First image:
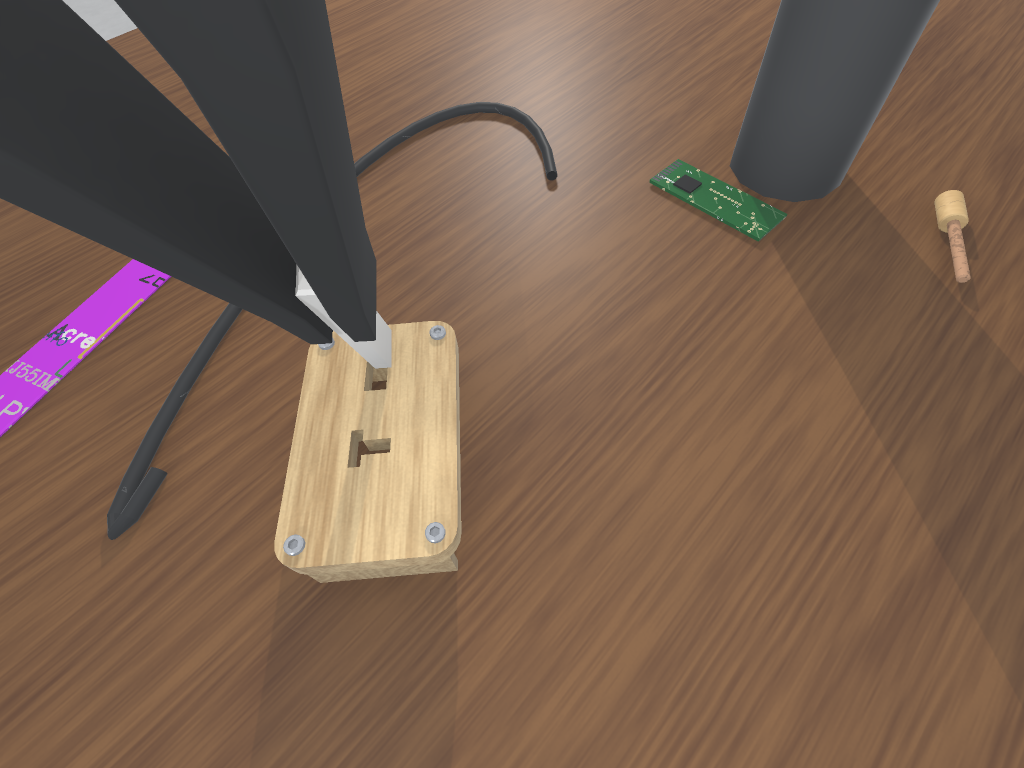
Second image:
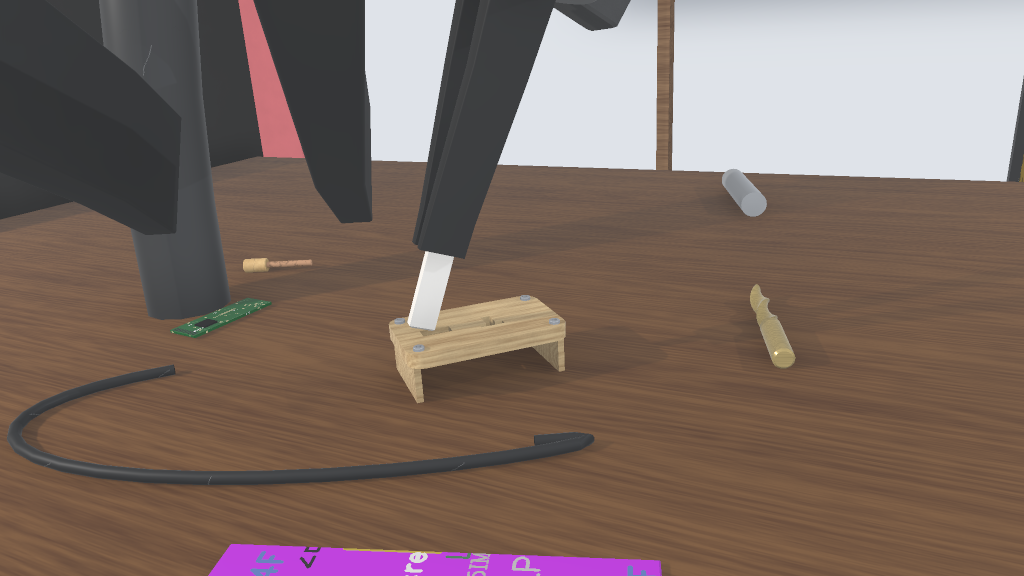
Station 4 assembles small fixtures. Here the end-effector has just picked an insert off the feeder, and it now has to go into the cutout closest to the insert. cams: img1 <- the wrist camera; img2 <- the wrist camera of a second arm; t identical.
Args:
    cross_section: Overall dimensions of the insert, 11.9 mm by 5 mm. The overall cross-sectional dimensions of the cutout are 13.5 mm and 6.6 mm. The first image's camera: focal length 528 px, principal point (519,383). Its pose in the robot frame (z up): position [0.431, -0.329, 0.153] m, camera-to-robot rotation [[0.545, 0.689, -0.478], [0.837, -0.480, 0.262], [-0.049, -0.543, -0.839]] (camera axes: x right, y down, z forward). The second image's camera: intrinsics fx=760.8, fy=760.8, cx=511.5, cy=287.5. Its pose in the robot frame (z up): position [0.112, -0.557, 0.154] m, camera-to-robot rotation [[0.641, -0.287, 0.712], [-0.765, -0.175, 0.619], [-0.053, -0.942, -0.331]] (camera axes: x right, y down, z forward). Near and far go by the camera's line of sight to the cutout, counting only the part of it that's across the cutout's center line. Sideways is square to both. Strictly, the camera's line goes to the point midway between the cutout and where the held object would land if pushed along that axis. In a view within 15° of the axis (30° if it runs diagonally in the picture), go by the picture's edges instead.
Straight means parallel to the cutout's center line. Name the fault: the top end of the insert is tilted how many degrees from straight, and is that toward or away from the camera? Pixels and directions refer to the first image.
19 degrees toward the camera
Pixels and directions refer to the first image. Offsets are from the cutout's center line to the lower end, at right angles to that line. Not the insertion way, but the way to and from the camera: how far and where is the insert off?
5 mm too far from the camera
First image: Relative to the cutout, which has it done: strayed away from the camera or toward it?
away
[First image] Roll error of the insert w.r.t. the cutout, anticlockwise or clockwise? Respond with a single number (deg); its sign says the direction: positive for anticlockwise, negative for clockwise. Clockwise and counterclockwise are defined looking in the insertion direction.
-2
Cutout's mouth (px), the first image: (376,371)
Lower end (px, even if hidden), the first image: (384,349)
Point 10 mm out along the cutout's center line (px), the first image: (367,351)
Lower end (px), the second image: (420,328)
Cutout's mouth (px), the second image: (436,331)
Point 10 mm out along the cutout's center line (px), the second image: (434,310)
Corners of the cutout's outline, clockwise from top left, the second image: (419,331), (448,325), (452,330), (423,336)
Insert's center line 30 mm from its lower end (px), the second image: (436,264)
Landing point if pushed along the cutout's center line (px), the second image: (421,331)
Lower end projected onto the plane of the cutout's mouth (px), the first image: (385,353)
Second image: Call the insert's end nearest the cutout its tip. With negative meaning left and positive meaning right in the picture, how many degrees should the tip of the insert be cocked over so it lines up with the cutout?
19°
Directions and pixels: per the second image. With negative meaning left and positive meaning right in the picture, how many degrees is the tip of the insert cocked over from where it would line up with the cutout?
-19°
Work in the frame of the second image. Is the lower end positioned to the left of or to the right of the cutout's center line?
Left
